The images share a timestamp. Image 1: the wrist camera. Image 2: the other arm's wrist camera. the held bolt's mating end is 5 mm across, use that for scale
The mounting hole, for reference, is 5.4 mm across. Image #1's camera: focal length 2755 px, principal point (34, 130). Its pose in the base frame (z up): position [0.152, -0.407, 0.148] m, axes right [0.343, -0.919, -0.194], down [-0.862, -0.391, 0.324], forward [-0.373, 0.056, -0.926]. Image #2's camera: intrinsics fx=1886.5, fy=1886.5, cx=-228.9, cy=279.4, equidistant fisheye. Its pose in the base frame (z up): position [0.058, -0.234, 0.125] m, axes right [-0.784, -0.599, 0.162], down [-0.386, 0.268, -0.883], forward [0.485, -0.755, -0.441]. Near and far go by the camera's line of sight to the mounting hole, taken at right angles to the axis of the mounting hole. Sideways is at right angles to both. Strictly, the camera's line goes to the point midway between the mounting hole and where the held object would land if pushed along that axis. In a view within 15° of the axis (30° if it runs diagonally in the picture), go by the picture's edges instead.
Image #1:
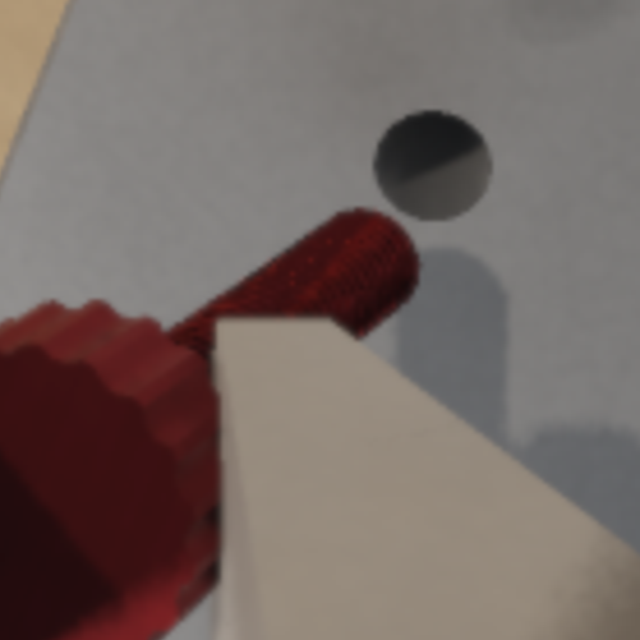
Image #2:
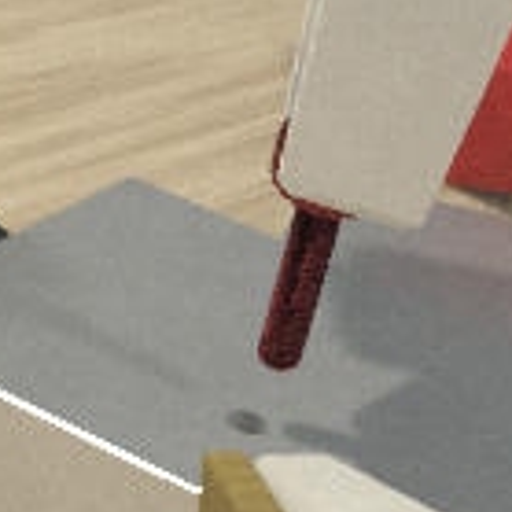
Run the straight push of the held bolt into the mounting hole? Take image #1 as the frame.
Not yet. Swing the held bolt's back end 17.7° to the right, pivoting on its tip. Shift the held bolt 2.0 mm to the right and 1.2 mm toward the viewer. Then slide it straight in.
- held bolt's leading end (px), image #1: (368, 261)
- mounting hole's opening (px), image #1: (432, 166)
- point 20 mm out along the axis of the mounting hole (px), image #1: (401, 338)
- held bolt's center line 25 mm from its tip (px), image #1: (98, 463)
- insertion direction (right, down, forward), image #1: [0.19, -0.32, 0.93]
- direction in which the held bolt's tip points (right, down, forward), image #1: [0.48, -0.24, 0.84]
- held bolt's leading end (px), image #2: (278, 356)
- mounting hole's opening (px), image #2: (247, 422)
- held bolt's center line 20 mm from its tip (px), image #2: (317, 217)
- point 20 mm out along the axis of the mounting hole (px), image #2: (296, 264)
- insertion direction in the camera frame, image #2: [-0.16, 0.88, 0.44]
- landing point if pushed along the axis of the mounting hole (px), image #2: (253, 433)
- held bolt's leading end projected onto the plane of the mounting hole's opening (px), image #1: (385, 182)
